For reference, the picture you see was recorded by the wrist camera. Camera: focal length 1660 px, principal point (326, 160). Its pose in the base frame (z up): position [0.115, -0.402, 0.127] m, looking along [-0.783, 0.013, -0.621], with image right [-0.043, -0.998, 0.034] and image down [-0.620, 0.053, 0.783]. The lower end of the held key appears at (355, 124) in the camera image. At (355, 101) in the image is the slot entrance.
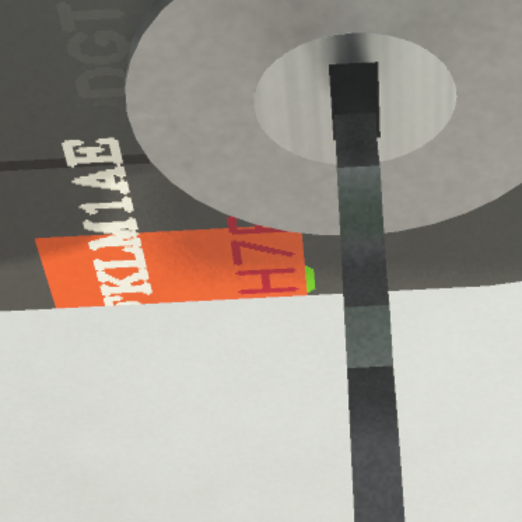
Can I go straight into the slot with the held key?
Yes. It's lined up and straight, so push it straight in.
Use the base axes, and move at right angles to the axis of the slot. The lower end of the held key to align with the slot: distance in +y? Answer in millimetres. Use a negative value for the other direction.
0
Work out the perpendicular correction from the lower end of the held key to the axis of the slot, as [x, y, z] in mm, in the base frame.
[-0.1, -0.1, 0.0]
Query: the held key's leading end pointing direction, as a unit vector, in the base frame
[0.00, 0.00, -1.00]
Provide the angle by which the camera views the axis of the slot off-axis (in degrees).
50
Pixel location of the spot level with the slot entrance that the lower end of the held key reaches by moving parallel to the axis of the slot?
(353, 100)
